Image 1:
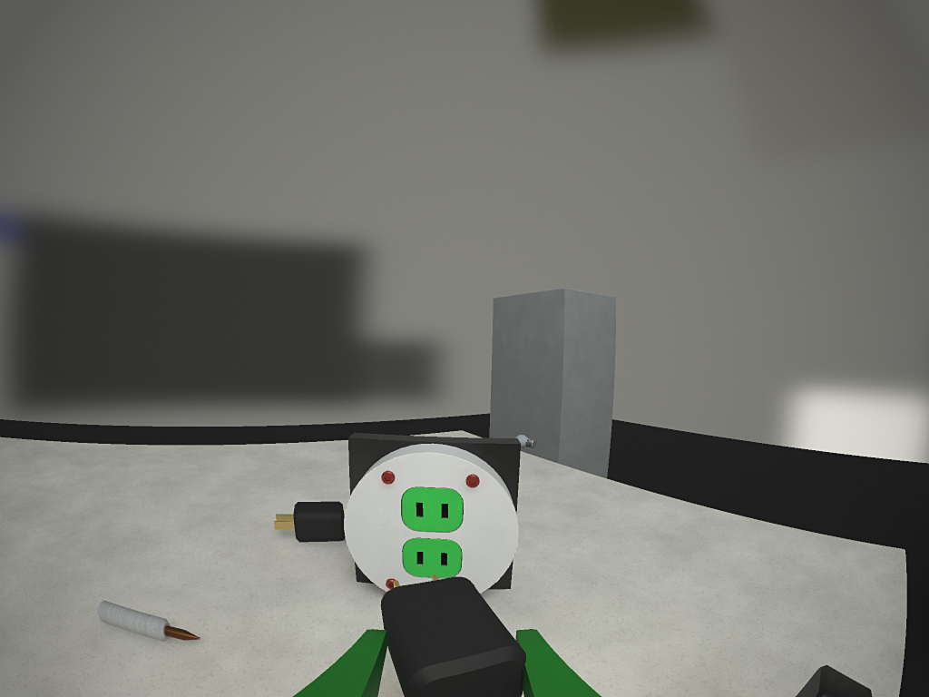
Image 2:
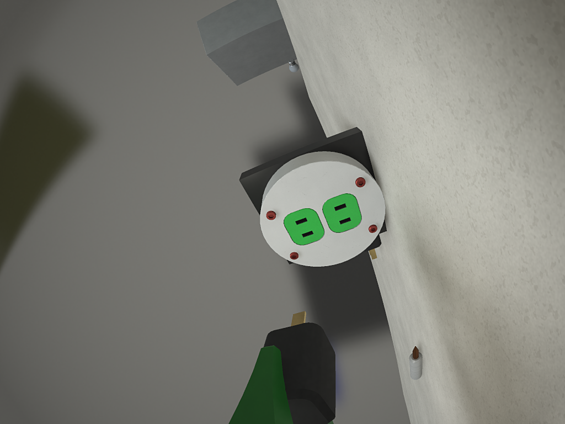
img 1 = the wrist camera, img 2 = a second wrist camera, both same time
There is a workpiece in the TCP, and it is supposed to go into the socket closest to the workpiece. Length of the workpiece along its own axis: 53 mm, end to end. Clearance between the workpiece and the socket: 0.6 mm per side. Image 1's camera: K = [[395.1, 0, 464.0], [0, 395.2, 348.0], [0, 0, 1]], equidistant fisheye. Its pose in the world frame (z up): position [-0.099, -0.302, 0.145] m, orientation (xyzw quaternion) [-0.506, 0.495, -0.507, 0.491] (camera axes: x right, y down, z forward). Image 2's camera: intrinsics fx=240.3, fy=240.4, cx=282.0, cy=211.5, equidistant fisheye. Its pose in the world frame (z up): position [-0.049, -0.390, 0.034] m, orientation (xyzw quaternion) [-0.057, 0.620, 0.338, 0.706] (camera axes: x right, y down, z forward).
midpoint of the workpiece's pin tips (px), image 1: [415, 584]
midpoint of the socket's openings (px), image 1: [432, 510]
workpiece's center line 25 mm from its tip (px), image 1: [437, 630]
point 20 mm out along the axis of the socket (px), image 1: [428, 527]
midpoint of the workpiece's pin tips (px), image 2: [304, 322]
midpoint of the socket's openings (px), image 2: [304, 227]
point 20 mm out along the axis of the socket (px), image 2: [306, 246]
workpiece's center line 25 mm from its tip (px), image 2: [299, 359]
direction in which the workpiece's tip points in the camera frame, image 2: [0.15, -0.26, 0.95]
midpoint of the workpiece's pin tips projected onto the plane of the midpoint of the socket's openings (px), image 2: [297, 230]
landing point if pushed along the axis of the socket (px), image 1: [431, 501]
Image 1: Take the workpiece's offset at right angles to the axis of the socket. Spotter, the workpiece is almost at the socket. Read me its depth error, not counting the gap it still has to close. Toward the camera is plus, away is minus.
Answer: +5.1 mm
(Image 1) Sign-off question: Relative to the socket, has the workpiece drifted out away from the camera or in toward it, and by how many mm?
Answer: In toward the camera, 5.1 mm
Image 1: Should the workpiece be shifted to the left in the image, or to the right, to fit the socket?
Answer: It should be shifted to the right.
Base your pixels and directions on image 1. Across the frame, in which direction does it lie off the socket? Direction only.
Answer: left
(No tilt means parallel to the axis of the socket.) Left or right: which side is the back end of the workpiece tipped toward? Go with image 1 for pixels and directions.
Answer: Right
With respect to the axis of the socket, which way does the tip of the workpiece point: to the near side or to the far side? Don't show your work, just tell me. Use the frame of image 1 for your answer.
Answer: far side
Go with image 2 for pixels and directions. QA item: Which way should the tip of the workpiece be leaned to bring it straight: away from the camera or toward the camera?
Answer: The tip should be leaned 19° toward the camera.
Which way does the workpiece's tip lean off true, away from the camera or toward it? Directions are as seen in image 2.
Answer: Away
